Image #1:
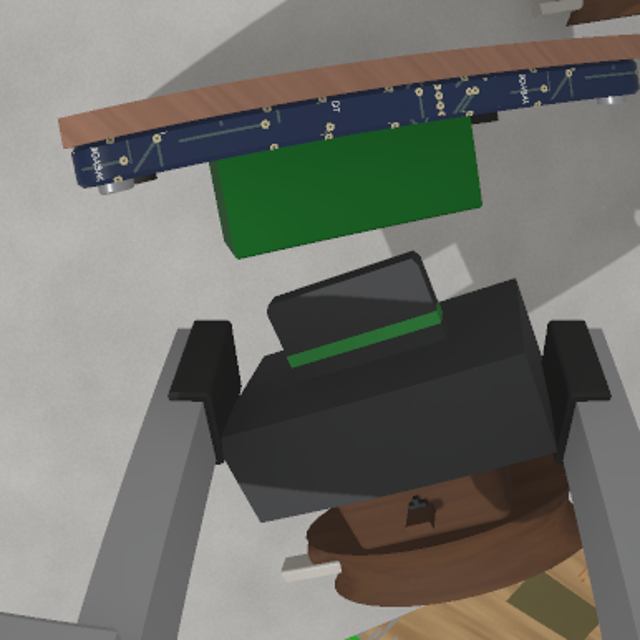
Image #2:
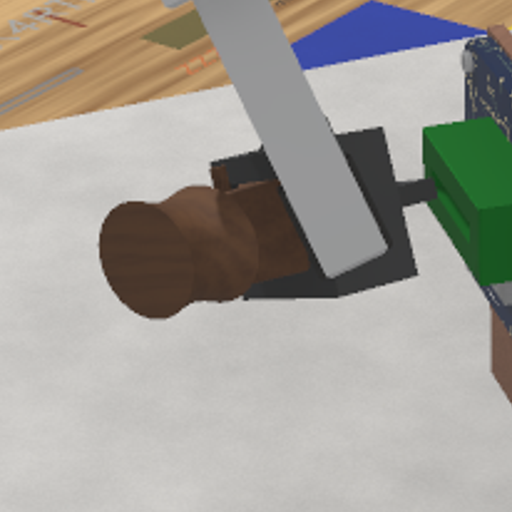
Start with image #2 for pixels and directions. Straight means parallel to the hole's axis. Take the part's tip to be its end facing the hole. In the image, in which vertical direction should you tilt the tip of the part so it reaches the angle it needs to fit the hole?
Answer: Down
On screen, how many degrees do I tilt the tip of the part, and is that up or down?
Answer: 5°, down
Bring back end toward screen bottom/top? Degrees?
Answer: Toward screen top, 5°
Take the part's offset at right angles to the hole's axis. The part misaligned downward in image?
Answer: No
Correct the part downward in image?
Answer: Yes
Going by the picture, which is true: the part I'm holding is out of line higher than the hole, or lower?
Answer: higher
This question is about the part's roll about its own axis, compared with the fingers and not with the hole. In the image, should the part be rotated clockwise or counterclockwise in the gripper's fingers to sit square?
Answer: clockwise
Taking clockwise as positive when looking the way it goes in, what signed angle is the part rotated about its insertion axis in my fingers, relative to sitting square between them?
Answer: -7°
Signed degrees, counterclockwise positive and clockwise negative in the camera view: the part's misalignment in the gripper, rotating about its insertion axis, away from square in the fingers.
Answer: 7°
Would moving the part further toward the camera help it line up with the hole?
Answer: Yes
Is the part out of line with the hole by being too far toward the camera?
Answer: No
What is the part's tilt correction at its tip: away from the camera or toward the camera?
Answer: The tip needs 12° toward the camera.
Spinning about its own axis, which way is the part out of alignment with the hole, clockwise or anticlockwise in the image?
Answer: It's out anticlockwise.
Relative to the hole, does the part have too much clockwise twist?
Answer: No.
